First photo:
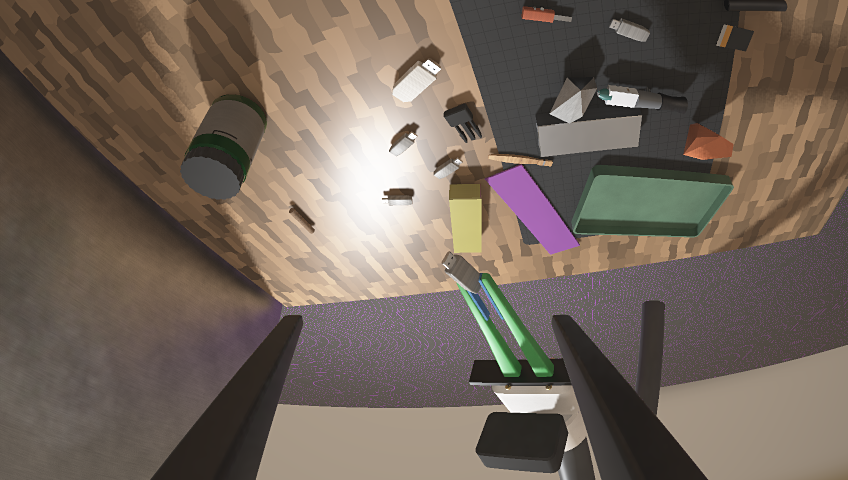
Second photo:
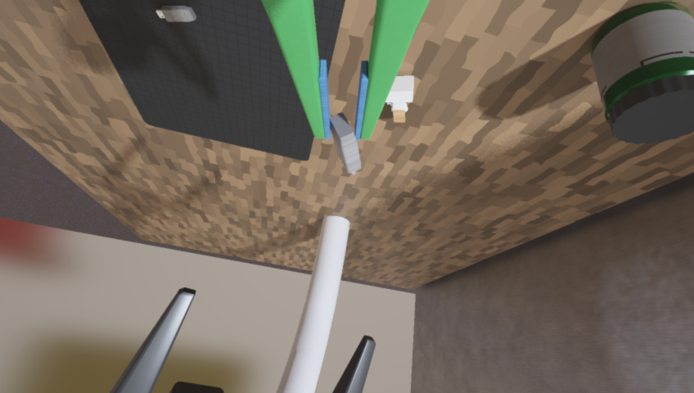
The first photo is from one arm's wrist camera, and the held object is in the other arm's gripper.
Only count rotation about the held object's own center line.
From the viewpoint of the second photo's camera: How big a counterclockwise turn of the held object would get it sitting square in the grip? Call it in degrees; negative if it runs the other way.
-25
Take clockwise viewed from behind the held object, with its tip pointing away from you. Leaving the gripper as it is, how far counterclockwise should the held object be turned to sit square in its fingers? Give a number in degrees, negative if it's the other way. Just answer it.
-25
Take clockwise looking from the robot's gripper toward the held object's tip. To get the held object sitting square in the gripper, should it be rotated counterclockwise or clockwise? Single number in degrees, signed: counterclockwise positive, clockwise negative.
-25
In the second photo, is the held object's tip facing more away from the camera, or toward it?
away
